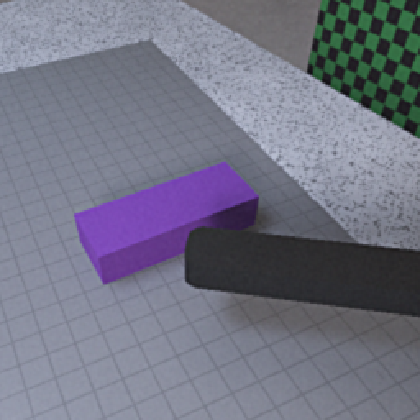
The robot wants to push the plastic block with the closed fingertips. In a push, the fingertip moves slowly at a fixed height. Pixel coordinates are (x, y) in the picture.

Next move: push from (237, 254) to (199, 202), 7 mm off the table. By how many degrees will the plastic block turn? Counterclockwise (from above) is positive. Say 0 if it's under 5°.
34

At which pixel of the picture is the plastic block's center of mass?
(168, 219)

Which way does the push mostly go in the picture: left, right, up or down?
up
